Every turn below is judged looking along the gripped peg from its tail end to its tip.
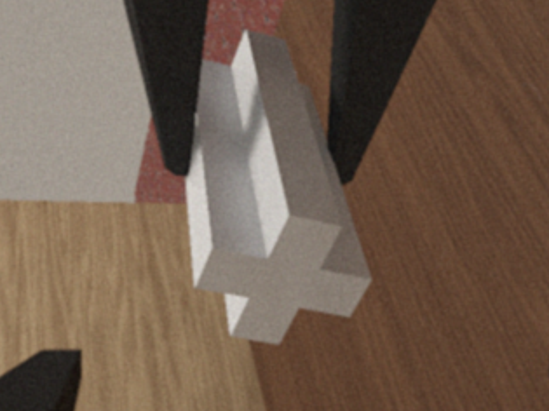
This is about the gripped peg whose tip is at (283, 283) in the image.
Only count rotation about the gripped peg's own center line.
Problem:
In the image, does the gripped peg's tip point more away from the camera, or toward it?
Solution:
toward
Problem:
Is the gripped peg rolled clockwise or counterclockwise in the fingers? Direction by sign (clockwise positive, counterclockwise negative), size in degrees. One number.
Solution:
-7
